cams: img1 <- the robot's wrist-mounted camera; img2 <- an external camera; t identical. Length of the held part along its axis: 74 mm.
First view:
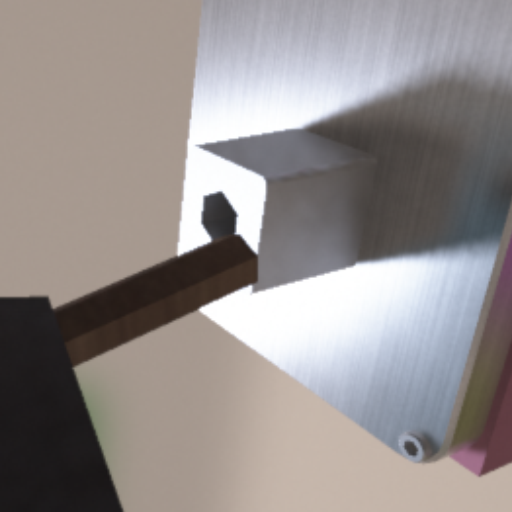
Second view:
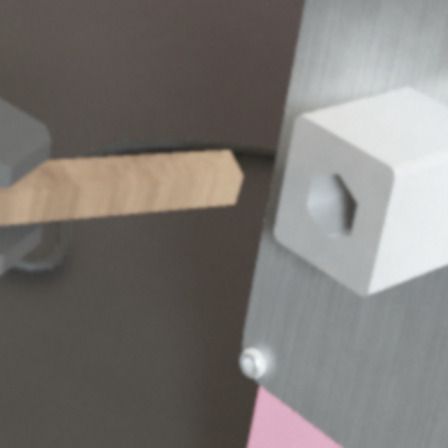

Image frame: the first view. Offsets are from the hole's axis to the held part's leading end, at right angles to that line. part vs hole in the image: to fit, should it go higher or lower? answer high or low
high
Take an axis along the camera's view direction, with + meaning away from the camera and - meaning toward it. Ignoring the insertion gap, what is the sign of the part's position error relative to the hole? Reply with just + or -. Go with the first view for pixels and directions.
-
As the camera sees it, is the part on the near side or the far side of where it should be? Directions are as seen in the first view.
the near side
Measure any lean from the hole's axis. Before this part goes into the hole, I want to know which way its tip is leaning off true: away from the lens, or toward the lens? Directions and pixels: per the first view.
Toward the lens
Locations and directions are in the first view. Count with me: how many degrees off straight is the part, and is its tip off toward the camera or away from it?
3.6 degrees, toward the camera.
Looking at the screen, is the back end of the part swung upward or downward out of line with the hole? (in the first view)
downward
